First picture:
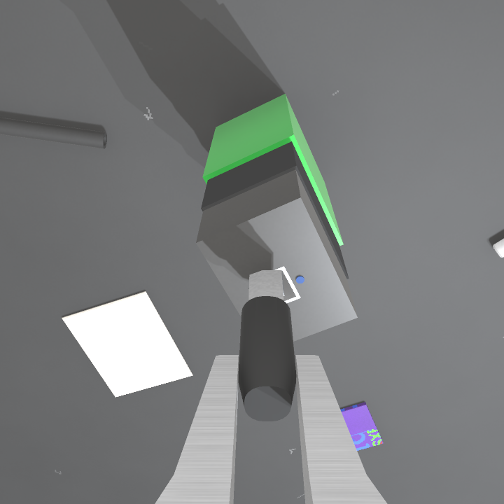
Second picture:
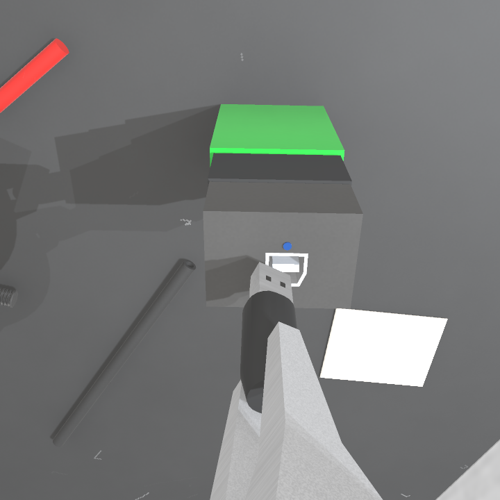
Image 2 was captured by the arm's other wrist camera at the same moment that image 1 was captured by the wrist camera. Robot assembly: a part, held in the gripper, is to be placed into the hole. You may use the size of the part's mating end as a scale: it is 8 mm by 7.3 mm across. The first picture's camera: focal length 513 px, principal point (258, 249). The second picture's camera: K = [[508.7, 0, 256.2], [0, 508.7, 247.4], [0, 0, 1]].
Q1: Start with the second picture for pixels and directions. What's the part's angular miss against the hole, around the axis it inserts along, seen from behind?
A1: 25.6 degrees clockwise
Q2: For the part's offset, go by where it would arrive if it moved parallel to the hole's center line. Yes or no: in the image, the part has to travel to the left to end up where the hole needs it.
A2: No
